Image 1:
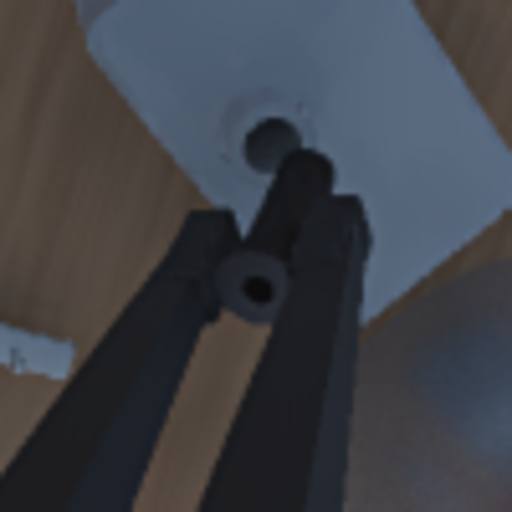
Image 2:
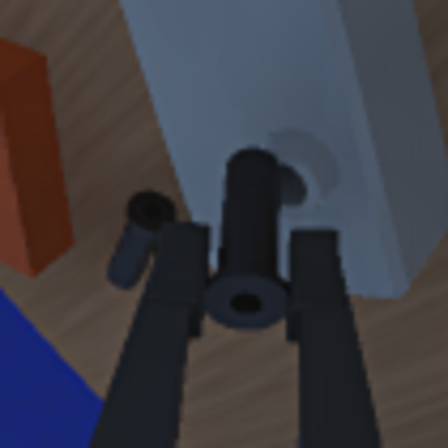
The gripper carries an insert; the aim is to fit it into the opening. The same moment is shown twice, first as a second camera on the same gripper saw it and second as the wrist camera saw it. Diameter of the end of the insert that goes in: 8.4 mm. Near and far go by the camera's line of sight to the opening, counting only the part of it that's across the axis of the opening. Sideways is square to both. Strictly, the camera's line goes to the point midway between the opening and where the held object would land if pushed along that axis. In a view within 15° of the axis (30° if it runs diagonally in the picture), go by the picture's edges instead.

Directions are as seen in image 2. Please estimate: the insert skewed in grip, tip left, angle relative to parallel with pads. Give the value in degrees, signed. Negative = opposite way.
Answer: 0
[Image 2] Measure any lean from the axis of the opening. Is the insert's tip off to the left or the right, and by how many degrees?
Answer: The left, 26°
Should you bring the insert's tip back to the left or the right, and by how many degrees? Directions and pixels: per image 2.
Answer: The right, 26°
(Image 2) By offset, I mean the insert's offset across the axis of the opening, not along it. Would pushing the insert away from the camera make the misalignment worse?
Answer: No
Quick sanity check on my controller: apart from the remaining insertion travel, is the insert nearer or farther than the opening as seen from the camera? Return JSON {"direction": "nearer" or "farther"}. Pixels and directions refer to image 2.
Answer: {"direction": "nearer"}
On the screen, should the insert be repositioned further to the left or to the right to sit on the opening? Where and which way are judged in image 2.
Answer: It should be repositioned further to the right.
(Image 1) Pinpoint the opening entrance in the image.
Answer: (272, 146)
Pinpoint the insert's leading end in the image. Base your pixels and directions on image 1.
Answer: (307, 173)
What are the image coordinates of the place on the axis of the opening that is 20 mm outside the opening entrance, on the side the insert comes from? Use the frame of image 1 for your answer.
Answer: (310, 202)
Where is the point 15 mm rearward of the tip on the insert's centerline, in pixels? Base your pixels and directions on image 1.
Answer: (283, 230)
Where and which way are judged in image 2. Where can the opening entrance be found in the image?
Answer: (282, 184)
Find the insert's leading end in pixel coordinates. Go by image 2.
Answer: (253, 168)
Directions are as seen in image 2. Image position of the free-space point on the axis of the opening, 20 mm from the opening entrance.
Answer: (211, 258)
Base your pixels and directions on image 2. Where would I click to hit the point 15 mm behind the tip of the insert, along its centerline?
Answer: (250, 235)
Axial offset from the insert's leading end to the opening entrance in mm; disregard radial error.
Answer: 3.5 mm
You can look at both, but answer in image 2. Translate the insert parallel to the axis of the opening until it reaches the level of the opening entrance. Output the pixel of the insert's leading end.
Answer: (265, 156)
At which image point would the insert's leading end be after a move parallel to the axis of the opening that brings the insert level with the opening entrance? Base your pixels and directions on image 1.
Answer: (301, 164)
